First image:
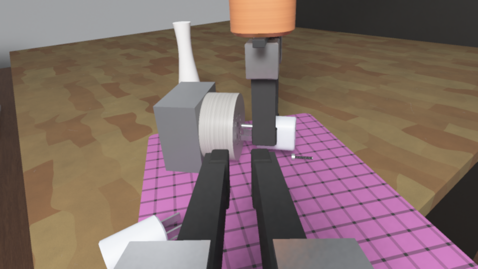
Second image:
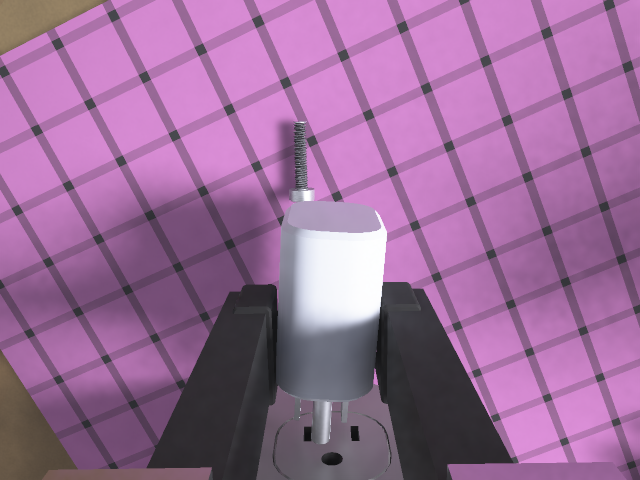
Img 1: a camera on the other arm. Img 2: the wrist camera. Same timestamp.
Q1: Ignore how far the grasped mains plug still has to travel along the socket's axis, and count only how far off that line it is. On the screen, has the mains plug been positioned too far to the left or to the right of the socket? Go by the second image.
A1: It has been positioned too far to the left.

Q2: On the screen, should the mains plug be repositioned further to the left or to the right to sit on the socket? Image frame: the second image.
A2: It should be repositioned further to the right.

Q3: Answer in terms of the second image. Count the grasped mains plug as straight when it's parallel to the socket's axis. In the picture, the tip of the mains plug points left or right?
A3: left

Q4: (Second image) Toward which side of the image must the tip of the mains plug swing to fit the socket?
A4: Right

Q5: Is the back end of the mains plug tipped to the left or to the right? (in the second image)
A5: right

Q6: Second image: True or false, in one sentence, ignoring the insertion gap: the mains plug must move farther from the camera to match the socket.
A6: False, it must not move farther from the camera.

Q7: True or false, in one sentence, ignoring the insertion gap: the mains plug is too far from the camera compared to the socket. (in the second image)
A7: True, it is too far from the camera.

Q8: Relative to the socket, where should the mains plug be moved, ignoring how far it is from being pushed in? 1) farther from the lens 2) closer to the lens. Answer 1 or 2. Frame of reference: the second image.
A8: 2
